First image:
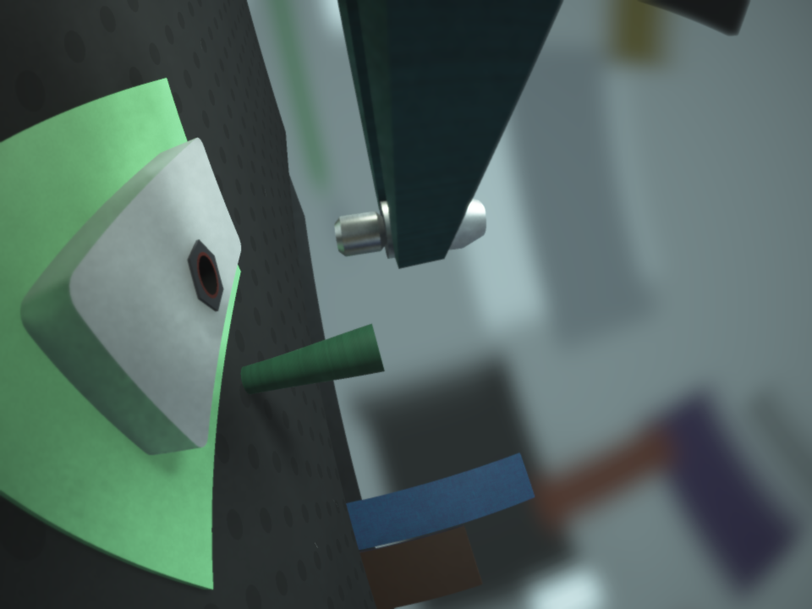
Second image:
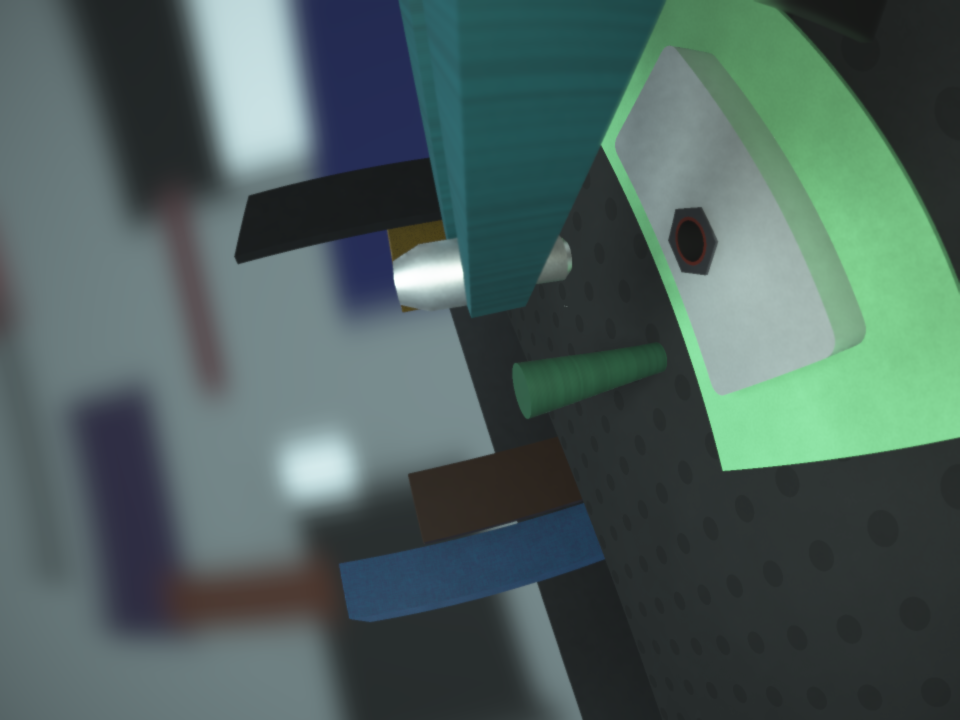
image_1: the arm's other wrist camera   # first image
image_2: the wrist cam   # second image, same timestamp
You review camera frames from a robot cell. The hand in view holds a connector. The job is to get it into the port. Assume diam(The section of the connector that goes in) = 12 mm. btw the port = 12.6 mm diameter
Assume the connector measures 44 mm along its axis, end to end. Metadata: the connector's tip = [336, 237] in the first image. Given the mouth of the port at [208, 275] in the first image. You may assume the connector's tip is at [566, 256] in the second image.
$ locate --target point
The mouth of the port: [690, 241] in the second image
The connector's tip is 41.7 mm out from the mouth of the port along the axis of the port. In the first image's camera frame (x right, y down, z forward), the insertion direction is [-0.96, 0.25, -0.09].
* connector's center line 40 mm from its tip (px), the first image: [468, 219]
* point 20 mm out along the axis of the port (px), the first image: [266, 257]
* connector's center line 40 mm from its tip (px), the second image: [411, 280]
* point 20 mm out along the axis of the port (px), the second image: [636, 247]
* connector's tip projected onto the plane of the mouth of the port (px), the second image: [690, 241]
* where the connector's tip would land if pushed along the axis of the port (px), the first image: [208, 275]
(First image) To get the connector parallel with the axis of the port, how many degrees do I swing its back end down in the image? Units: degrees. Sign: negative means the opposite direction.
-5.5
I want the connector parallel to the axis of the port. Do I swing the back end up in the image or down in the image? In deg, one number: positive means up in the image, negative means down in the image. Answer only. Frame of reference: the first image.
5.5
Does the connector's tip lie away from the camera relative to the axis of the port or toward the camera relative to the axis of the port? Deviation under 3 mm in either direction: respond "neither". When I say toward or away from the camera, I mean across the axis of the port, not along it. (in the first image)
neither
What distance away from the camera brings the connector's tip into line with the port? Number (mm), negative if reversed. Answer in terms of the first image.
0
